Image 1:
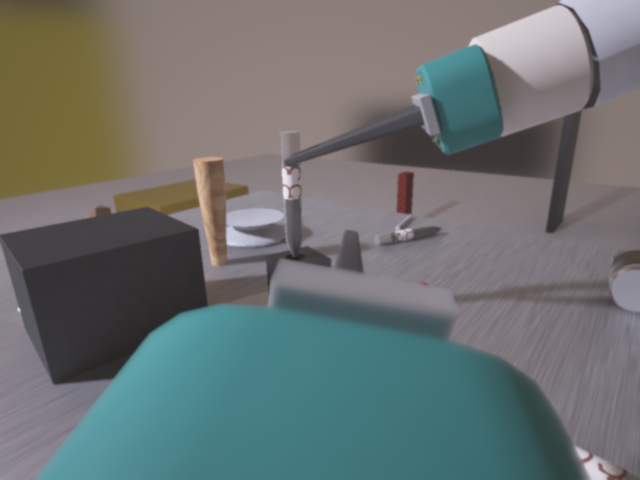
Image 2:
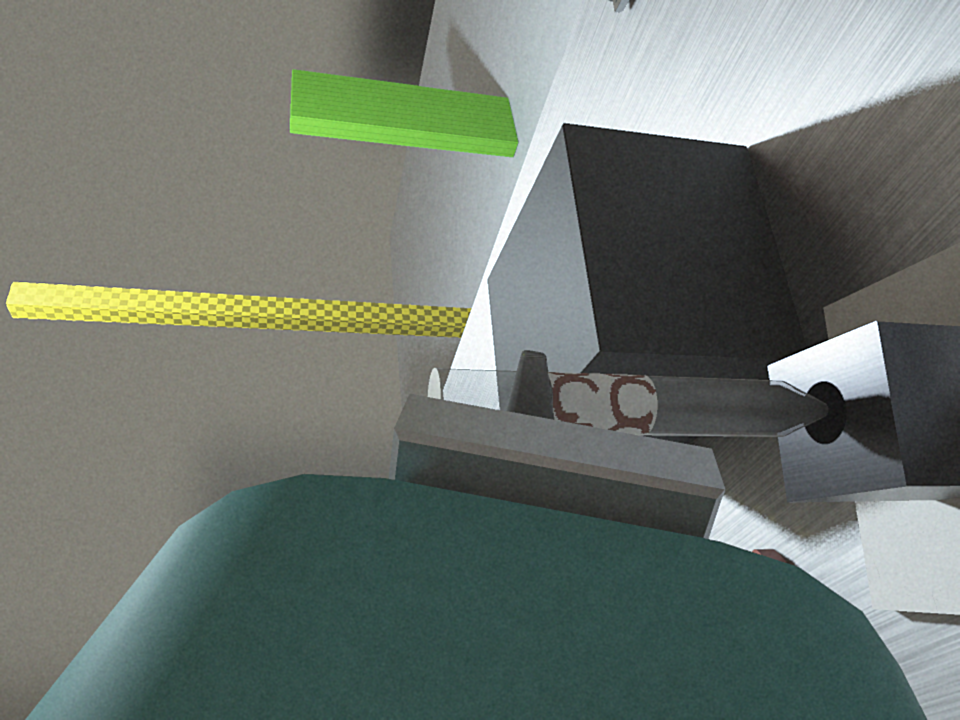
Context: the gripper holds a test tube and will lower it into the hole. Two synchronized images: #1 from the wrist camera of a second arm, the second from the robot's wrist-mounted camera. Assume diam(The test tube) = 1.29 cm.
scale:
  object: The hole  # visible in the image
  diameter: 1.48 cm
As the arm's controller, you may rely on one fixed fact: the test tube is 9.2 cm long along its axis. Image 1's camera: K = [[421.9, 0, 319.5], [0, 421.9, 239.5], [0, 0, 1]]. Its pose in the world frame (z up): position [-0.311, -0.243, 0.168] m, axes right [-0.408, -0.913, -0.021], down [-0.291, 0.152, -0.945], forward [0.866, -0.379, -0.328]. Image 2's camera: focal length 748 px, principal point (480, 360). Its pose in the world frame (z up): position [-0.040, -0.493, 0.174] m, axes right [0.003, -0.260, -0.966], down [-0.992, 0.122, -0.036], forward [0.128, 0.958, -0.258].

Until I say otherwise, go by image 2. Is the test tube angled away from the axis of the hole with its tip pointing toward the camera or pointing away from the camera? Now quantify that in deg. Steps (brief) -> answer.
If it were straight, the test tube would be seen about 50° from end-on
It's seen about 50° from end-on
Its back end leans 50 - 50 = 0°
Answer: 0 deg
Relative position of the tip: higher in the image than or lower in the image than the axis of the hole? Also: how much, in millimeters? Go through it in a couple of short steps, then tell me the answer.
Tip at (823, 409), hole at (823, 412)
Gap along the axis ≈ 0.2 mm
Pushed straight in, it lands at (824, 409)
Its miss has a component of 2.9 px up in the image
Scale that way ≈ 4.31 px/mm
Offset = 2.9 / 4.31 = 0.7 mm
Answer: higher, 0.7 mm
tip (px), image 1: (295, 256)
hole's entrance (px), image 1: (295, 256)
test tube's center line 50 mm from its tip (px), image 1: (292, 191)
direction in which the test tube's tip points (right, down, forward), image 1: [0.02, 0.95, 0.33]
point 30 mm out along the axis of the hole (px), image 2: (708, 410)
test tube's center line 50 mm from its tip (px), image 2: (626, 404)
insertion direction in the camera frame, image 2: [0.97, 0.04, 0.26]
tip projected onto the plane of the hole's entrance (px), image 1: (295, 256)
